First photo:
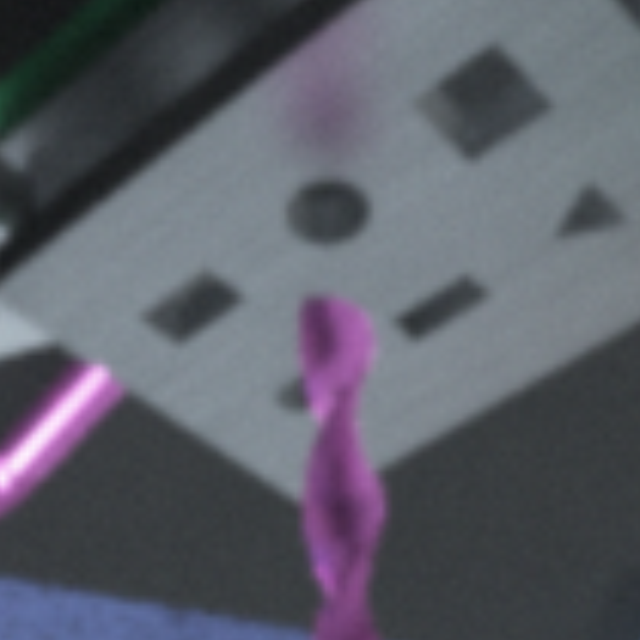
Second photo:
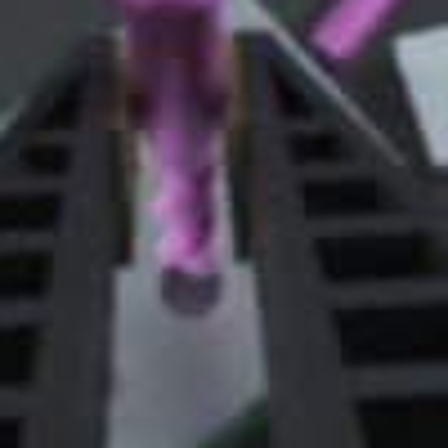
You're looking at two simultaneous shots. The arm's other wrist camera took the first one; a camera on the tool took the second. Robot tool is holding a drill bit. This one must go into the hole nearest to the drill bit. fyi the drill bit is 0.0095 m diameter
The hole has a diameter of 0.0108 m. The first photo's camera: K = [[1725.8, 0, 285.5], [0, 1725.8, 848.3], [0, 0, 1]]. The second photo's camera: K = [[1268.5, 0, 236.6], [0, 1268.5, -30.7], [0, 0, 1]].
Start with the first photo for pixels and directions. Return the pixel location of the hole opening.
[327, 213]
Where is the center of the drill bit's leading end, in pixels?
[335, 310]
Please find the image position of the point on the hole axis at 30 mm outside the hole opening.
[338, 403]
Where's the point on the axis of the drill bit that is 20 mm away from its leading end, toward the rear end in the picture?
[341, 446]
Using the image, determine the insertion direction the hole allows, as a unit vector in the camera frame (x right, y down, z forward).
[-0.03, -0.90, 0.43]
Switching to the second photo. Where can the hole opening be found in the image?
[190, 284]
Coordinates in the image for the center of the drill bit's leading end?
[187, 256]
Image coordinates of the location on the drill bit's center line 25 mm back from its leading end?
[184, 213]
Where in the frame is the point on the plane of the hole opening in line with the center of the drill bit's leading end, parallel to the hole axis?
[189, 272]
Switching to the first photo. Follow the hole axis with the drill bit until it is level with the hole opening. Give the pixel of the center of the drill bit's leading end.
[330, 225]
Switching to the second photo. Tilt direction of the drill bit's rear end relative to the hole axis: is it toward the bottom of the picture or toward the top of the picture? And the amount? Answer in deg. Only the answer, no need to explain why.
3 degrees up
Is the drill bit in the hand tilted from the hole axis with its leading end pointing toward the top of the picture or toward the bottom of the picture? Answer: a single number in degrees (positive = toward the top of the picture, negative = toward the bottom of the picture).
-3
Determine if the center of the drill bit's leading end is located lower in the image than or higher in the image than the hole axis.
higher
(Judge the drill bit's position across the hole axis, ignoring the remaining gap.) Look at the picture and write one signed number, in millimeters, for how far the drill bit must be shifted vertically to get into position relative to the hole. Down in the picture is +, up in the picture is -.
+2 mm
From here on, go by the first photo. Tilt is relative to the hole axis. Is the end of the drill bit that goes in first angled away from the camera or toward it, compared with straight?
toward
